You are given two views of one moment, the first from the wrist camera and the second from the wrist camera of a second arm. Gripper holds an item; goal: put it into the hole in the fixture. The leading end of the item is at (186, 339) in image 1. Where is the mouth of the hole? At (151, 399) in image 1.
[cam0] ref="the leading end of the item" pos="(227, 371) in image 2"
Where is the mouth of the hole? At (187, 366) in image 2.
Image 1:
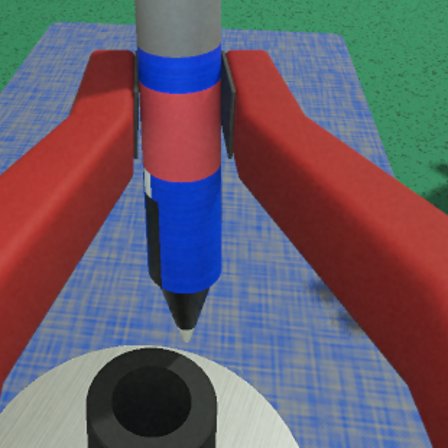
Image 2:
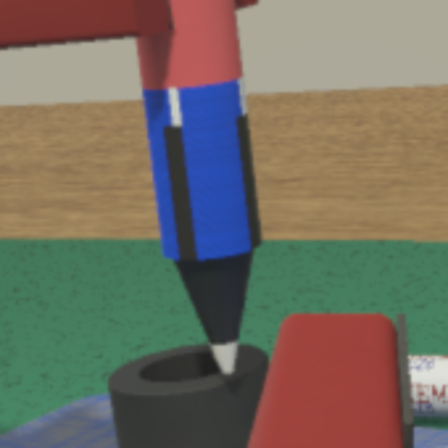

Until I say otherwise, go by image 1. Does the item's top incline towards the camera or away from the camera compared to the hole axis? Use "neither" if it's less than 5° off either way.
neither
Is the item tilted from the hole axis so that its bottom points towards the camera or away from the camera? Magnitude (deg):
1° towards
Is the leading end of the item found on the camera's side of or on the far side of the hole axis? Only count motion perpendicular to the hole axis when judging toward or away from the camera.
Far side
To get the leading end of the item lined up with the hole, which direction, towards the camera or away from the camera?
Towards
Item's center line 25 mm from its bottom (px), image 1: (184, 251)
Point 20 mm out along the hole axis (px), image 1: (151, 327)
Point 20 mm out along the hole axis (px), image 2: (170, 254)
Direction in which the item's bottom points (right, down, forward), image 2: [0.10, 0.98, 0.18]
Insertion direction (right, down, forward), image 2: [0.13, 0.97, 0.21]
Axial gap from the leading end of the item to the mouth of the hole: 2.2 mm
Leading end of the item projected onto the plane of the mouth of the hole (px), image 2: (229, 384)
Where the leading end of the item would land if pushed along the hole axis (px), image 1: (186, 346)
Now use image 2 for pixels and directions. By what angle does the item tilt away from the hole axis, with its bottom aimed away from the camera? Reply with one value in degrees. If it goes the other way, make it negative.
-1
